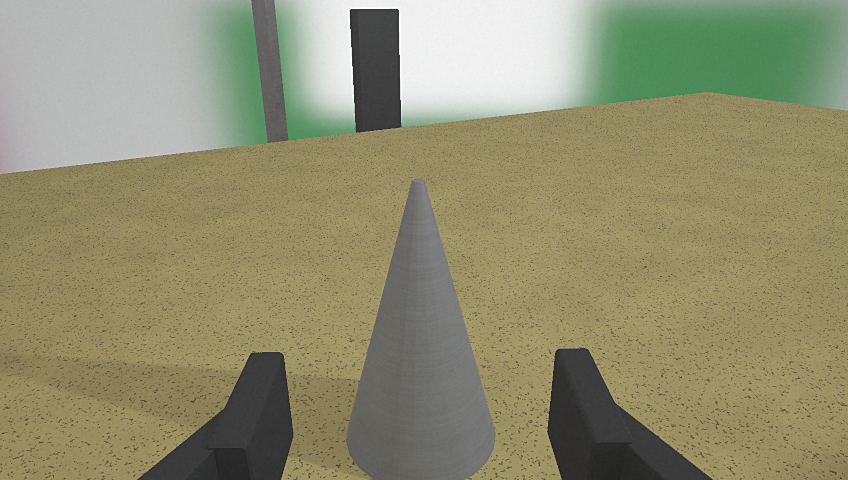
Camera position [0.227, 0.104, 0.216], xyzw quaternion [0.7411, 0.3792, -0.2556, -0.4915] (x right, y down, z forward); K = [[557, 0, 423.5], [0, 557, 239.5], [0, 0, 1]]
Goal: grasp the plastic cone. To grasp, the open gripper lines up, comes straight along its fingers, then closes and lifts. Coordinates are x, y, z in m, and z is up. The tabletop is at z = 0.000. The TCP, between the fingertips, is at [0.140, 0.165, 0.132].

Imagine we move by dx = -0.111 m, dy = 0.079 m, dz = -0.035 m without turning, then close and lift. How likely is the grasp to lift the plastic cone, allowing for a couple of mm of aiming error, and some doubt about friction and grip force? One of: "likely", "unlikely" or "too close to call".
likely

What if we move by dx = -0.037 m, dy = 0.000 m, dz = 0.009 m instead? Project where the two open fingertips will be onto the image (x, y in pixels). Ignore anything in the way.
[232, 299] and [452, 297]

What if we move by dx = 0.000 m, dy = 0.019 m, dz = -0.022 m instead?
[366, 436] and [593, 433]
